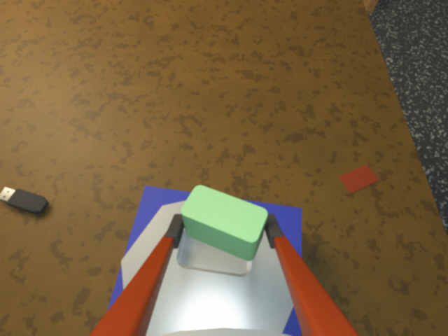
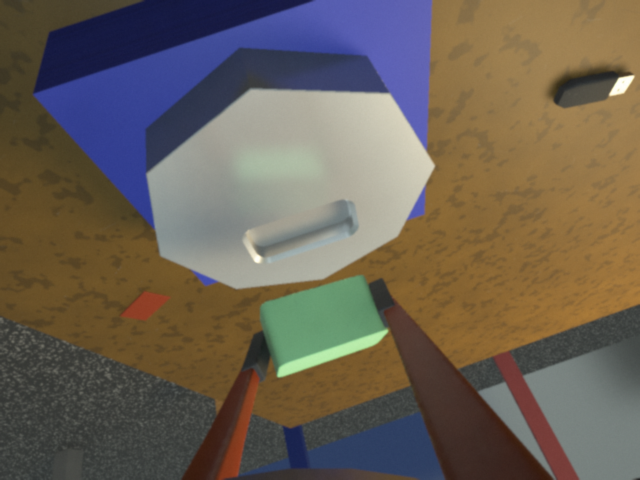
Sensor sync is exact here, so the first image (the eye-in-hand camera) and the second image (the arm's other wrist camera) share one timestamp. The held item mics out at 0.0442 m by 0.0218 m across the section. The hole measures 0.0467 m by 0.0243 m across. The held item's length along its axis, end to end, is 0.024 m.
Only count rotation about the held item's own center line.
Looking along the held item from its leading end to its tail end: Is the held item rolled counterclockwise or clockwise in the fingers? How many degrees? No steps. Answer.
Counterclockwise, 24°

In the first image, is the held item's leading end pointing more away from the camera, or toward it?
Away

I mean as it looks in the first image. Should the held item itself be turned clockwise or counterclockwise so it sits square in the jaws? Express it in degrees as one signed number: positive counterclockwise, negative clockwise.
24
